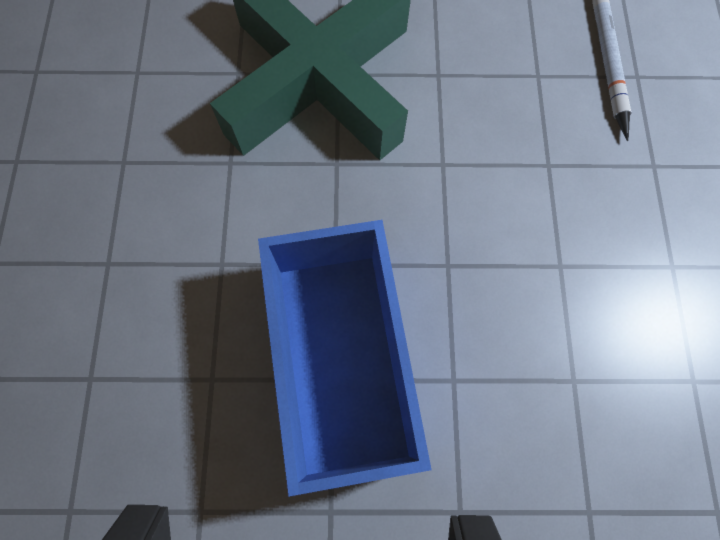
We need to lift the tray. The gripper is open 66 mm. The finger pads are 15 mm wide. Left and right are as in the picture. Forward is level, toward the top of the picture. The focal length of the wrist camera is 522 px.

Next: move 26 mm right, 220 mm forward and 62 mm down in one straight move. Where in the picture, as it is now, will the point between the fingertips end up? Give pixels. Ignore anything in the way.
[388, 1]

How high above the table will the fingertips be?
51 mm

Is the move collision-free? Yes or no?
Yes

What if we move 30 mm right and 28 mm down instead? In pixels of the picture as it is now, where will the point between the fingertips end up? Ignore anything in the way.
[419, 516]

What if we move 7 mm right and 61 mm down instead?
[344, 502]

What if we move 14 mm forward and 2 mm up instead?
[310, 471]
